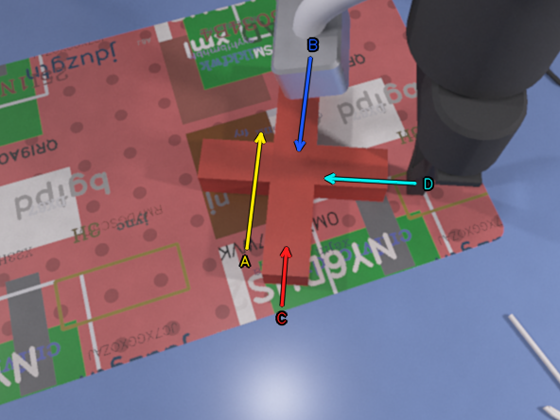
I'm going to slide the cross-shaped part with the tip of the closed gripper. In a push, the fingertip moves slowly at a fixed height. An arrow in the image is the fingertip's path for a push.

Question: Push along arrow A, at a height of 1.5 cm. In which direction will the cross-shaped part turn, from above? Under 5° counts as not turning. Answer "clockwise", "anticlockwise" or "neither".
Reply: clockwise

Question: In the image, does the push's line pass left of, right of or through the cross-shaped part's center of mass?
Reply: Left of it

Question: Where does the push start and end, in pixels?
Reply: From [246, 248] to [261, 134]
